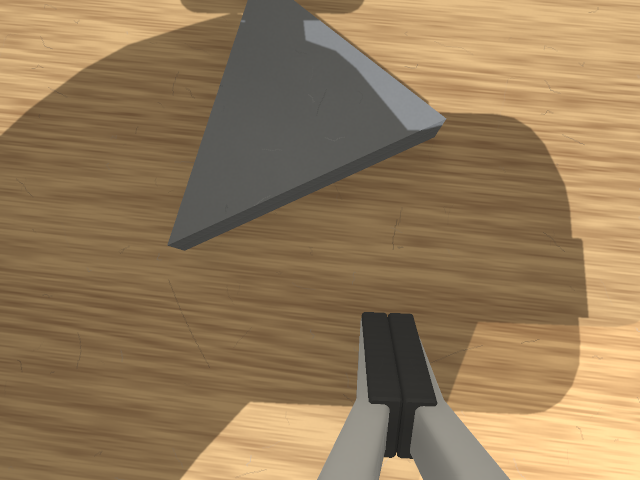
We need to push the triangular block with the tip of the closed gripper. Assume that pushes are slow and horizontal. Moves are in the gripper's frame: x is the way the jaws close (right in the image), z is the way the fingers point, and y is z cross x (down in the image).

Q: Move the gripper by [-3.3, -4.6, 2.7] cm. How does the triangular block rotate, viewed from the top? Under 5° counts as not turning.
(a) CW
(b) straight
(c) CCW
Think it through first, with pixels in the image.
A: The push goes from [385, 337] to [270, 140].
In the image, it goes mostly up.
The center of mass is at [292, 118].
The push's line passes left of the center of mass.
Pushing up, left of the center of mass, turns it clockwise.
Answer: a
